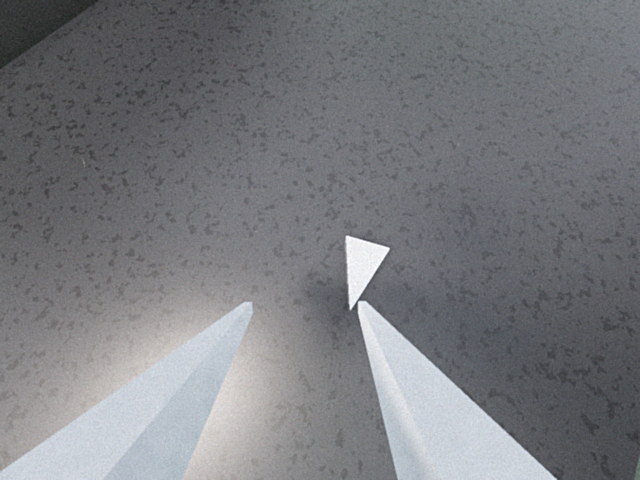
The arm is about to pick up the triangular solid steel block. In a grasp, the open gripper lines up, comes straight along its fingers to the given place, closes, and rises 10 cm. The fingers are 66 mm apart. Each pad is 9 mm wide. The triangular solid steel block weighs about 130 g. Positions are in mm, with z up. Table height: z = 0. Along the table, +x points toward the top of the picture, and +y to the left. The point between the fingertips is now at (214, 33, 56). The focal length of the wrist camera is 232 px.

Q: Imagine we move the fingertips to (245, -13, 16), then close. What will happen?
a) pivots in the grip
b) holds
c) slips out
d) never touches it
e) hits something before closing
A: c

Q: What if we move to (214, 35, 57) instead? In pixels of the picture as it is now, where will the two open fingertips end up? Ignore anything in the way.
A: (247, 305) and (355, 305)

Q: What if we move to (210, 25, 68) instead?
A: (258, 313) and (375, 313)

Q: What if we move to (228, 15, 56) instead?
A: (281, 284) and (385, 283)

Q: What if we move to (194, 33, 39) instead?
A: (257, 337) and (356, 337)
